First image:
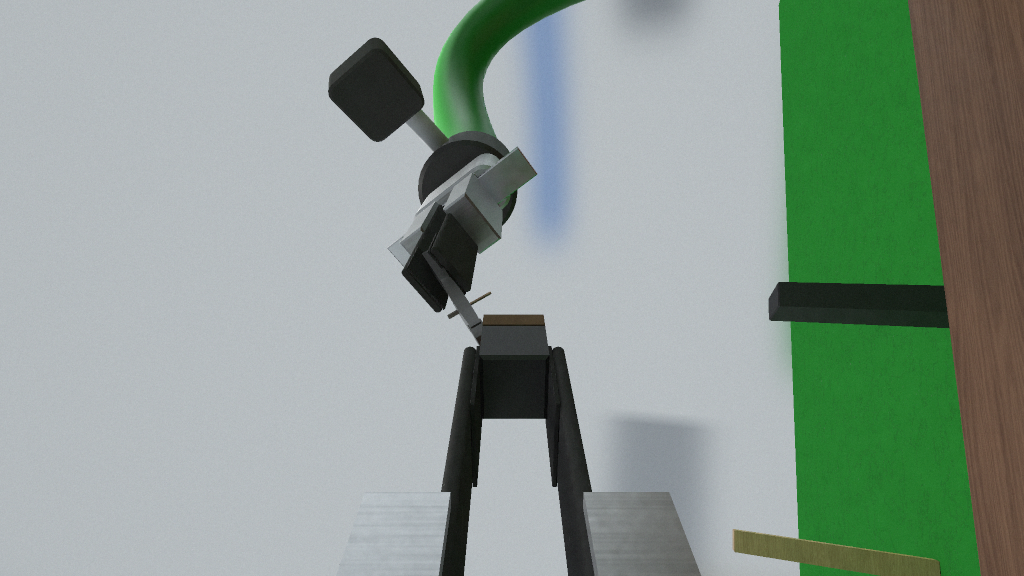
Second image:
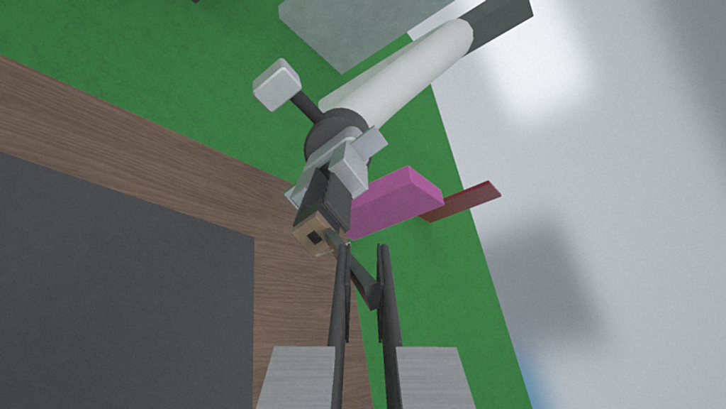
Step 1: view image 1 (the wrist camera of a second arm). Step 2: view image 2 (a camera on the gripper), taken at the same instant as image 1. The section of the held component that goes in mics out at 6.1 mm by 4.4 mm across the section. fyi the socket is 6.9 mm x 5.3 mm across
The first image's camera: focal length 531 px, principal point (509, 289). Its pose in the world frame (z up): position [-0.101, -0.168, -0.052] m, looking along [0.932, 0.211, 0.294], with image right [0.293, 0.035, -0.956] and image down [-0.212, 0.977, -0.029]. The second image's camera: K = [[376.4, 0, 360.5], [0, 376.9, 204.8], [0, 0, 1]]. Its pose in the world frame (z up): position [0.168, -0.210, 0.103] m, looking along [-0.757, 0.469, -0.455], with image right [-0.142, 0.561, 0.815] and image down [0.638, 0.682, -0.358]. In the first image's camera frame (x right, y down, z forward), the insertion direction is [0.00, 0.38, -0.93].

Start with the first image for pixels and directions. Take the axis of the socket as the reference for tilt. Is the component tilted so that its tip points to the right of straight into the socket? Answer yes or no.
yes
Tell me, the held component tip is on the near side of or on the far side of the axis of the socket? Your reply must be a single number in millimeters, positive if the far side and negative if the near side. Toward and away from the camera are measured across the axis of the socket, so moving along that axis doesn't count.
2
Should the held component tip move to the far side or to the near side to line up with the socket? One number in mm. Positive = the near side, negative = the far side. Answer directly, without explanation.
2
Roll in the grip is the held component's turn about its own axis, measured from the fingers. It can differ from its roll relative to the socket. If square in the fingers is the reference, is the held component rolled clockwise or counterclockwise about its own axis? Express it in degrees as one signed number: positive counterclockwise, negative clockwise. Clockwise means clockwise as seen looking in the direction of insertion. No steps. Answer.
15
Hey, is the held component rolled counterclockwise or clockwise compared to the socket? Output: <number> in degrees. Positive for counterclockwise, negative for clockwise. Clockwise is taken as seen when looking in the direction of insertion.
-24
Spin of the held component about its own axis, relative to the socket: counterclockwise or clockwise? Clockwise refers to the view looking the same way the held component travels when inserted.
clockwise
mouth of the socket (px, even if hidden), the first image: (513, 343)
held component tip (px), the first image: (486, 342)
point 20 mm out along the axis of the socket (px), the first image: (513, 313)
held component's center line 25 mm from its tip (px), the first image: (463, 308)
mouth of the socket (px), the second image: (314, 237)
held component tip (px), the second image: (327, 234)
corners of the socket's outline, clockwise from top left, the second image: (306, 235), (314, 230), (322, 239), (314, 245)
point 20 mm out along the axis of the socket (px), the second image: (309, 257)
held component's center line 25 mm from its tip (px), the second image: (338, 248)
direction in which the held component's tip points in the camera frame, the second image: [-0.26, -0.17, 0.95]
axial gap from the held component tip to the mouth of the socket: 3 mm
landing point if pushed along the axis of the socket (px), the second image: (328, 231)
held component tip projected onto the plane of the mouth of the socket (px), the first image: (485, 347)
